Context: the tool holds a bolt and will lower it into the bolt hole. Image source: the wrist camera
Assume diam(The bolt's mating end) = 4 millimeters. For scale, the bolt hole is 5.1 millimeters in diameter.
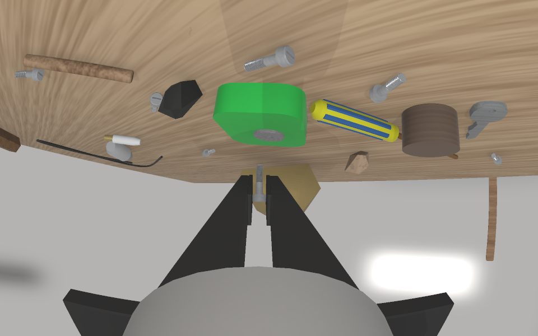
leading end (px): x=259, y=165
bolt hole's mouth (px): x=268, y=137
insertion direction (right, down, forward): [0.10, -0.98, 0.17]
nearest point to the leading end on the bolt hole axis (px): x=265, y=164
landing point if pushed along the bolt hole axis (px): x=262, y=138
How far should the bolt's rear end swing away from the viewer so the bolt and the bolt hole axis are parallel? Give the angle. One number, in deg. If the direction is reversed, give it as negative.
0
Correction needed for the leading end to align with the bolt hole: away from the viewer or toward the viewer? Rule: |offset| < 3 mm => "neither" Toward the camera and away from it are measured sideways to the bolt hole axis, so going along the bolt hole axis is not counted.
toward
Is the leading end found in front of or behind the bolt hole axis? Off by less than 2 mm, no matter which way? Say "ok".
behind
